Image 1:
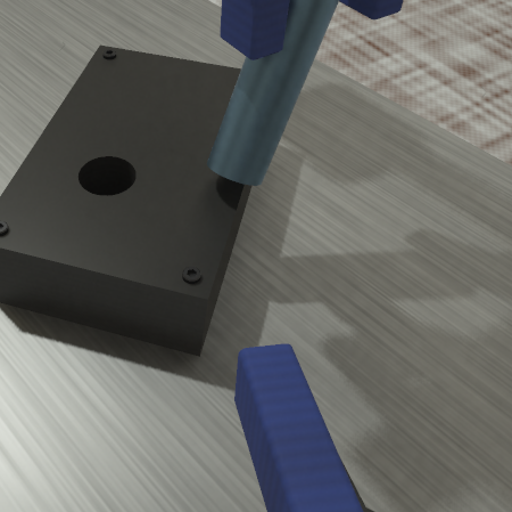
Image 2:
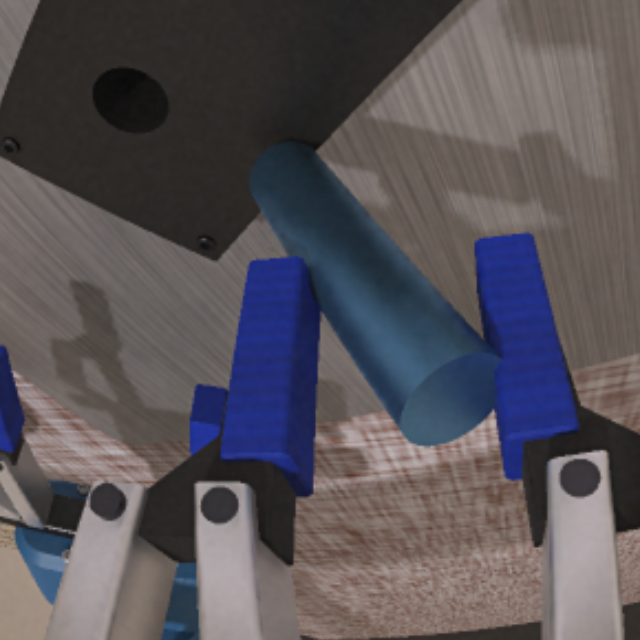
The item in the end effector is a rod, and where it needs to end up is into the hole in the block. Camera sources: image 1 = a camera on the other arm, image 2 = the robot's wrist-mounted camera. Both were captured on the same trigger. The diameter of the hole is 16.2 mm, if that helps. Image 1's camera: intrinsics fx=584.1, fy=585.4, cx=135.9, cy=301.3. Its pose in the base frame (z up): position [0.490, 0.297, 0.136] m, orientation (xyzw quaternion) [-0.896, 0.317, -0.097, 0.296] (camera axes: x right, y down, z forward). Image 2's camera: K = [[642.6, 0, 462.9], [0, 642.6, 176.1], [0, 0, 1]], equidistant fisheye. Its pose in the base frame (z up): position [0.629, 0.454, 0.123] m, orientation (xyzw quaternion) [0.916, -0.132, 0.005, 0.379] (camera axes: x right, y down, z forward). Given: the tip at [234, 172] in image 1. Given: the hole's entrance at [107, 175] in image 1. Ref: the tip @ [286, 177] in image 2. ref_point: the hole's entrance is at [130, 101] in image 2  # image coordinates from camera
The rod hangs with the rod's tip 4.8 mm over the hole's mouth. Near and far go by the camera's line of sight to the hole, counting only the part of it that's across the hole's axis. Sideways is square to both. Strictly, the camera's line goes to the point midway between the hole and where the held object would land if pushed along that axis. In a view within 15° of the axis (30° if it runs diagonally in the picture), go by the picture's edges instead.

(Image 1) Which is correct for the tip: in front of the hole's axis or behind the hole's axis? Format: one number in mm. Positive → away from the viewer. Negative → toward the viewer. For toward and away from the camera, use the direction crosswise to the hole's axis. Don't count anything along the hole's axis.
-2.9
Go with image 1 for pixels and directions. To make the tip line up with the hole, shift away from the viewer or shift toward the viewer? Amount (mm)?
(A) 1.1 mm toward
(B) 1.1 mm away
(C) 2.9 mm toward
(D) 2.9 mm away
D
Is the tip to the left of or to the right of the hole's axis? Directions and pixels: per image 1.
right
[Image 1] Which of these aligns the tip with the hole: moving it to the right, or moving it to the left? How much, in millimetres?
left, 34.6 mm
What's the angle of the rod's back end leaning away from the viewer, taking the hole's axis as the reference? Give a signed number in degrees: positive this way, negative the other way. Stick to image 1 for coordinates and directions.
24
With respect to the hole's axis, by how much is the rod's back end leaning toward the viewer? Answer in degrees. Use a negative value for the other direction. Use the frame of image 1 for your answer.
-24
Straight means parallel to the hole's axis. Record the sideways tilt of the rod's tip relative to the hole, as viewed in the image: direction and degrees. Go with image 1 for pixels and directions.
Left, 16°
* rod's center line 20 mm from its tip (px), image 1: [263, 98]
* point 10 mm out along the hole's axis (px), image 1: [105, 146]
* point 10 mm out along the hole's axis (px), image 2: [115, 135]
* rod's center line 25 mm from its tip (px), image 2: [332, 240]
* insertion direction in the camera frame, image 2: [-0.11, -0.69, 0.71]
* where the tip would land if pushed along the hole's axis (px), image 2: [288, 161]
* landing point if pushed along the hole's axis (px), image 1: [232, 186]
